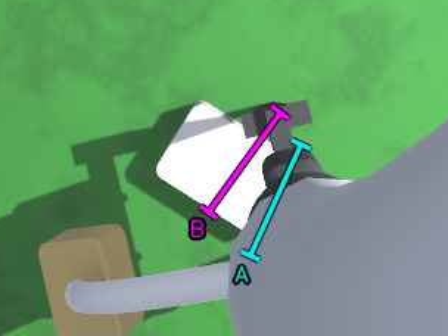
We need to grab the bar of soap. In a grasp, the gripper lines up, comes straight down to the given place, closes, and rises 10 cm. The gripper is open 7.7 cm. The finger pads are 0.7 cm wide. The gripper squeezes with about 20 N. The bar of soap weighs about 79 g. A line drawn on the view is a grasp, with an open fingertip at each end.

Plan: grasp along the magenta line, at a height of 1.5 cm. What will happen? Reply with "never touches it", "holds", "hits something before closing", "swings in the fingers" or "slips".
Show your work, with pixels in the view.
Open fingertips: [208, 212] and [280, 112]
Way in: clear.
The fingers overlap it by 0.8 cm from their tips.
Width at the pads: 5.2 cm
Once gripped, the pads press on it head-on.
Weight: about 79 g
Center of mass: [229, 167], 0.5 cm horizontally from the middle of where it's gripped
The pads can hold that.
Answer: holds
